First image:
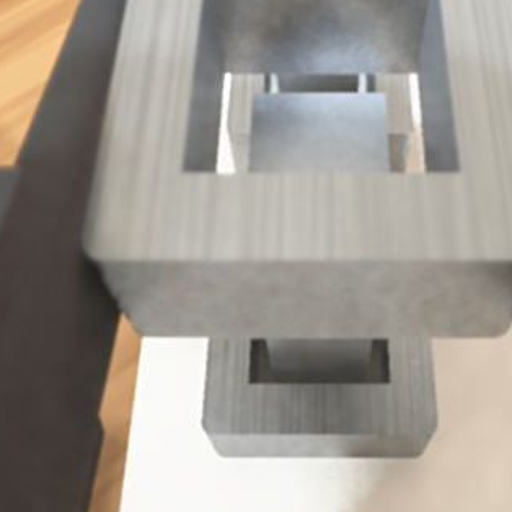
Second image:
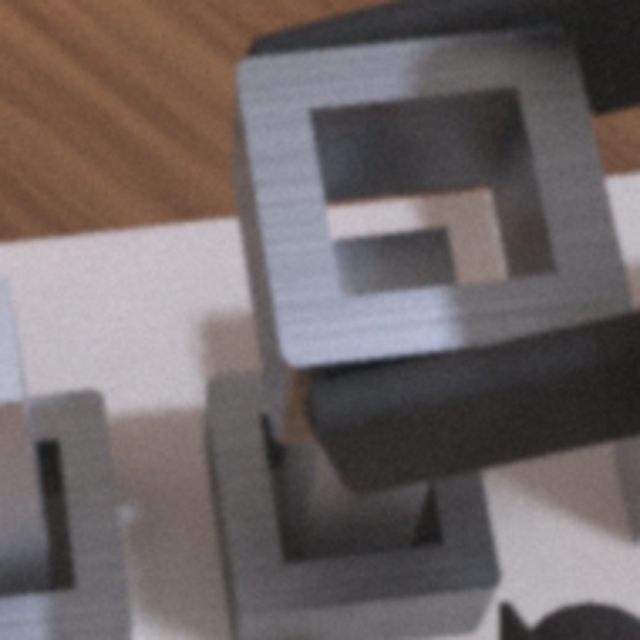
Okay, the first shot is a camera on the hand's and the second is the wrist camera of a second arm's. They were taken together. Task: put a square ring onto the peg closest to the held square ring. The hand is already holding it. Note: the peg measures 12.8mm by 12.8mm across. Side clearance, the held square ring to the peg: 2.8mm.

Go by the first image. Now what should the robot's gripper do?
It's lined up and straight, so slide it straight on.
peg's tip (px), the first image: (318, 153)
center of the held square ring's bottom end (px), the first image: (321, 161)
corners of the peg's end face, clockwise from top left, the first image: (252, 92), (385, 92), (392, 221), (244, 221)
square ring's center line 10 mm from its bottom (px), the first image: (321, 105)
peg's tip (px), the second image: (391, 294)
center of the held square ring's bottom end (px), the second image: (409, 282)
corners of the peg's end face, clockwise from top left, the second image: (312, 241), (447, 226), (471, 348), (334, 364)
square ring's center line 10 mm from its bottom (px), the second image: (421, 230)
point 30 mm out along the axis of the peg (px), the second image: (428, 123)
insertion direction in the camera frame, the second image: [-0.01, 0.37, 0.93]
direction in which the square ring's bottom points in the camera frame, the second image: [-0.01, 0.37, 0.93]
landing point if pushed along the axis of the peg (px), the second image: (407, 290)
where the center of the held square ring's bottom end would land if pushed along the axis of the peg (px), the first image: (321, 169)
